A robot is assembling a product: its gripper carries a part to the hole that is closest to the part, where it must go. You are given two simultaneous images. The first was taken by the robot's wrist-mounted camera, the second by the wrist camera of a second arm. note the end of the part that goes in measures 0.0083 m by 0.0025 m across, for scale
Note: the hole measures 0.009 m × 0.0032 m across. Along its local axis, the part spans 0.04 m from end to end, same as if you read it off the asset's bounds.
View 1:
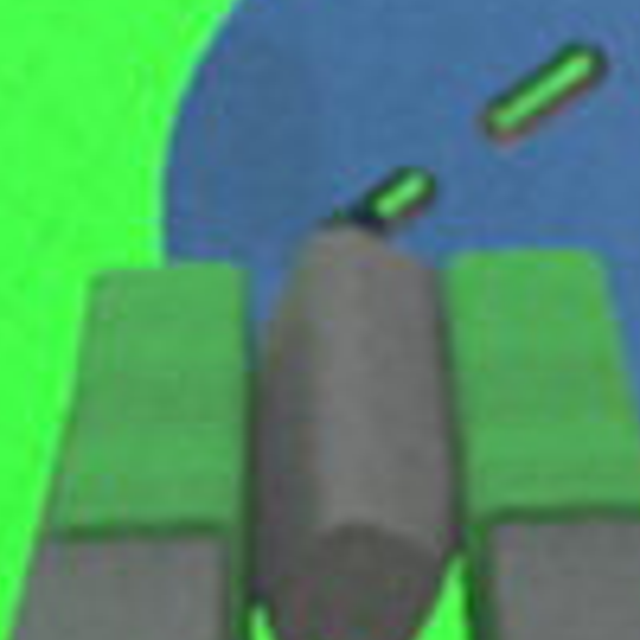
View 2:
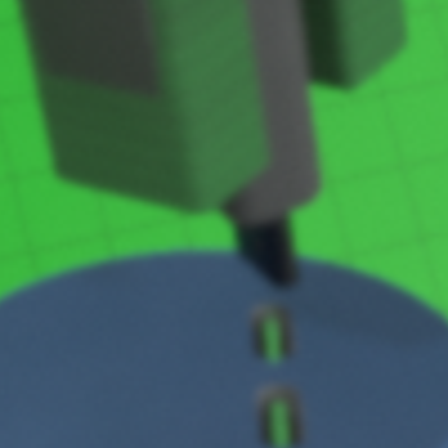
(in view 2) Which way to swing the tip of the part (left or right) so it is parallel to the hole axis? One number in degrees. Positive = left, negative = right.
7
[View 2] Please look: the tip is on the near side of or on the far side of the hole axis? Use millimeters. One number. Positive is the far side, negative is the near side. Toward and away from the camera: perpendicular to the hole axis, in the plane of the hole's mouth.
1.6
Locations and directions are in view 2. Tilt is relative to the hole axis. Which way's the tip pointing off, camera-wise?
Away from the camera.
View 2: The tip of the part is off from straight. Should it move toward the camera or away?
toward
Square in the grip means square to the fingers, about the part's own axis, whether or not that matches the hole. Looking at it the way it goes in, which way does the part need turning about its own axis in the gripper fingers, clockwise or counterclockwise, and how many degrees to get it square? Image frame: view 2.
28° counterclockwise
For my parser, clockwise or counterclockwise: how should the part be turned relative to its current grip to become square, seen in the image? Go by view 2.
counterclockwise
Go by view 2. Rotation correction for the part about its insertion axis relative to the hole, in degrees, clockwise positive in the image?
+24
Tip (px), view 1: [345, 265]
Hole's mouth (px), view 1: [374, 218]
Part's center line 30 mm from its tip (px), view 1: [355, 508]
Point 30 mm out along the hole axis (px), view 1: [301, 421]
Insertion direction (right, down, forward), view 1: [0.10, -0.32, 0.94]
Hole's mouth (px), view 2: [272, 331]
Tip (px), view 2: [268, 266]
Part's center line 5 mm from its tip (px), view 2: [259, 211]
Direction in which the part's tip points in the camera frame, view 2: [0.13, 0.82, 0.56]
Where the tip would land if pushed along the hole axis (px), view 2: [268, 321]
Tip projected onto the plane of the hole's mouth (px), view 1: [356, 235]
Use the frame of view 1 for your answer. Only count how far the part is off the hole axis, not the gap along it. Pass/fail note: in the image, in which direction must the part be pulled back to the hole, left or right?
Right
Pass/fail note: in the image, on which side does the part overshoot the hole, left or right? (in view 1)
Left
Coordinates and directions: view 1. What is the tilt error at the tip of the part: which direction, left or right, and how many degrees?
Left, 9°
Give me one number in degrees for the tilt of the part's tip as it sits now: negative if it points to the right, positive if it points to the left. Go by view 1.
+9°
